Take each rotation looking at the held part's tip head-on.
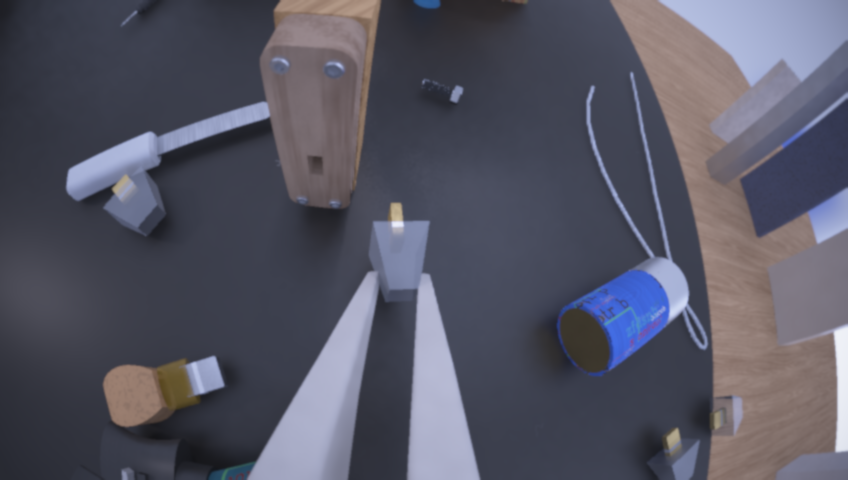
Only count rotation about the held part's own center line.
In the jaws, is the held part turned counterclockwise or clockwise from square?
counterclockwise
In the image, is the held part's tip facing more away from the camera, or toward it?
away
